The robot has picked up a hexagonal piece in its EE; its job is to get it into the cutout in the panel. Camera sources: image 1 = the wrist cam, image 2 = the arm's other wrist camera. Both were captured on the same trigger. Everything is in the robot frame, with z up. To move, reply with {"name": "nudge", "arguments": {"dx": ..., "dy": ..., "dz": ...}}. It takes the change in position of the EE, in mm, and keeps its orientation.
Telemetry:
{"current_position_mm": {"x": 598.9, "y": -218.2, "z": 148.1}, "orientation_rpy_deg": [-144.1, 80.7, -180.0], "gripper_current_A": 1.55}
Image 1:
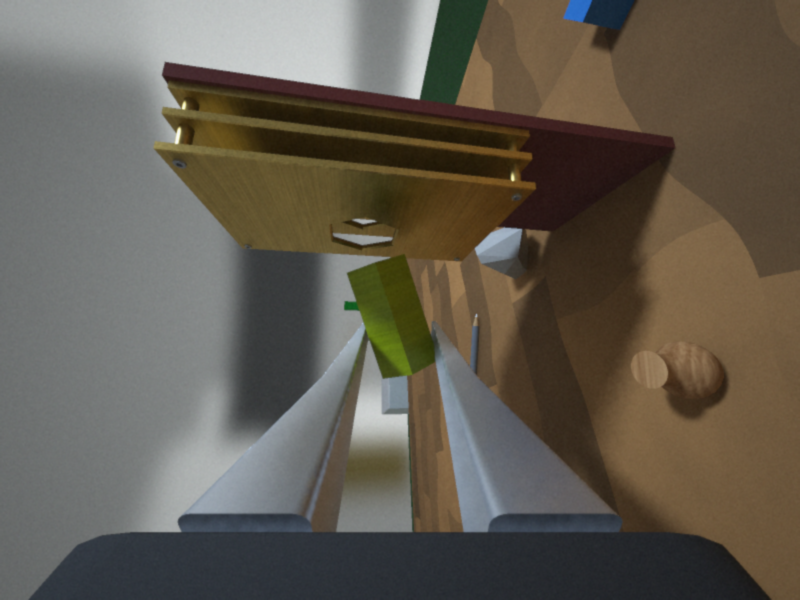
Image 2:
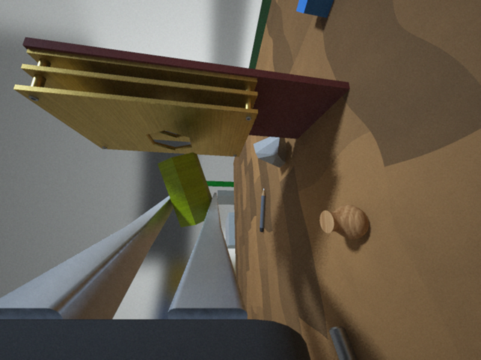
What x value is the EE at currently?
598.9 mm

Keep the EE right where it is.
{"name": "nudge", "arguments": {"dx": 0.0, "dy": 0.0, "dz": 0.0}}
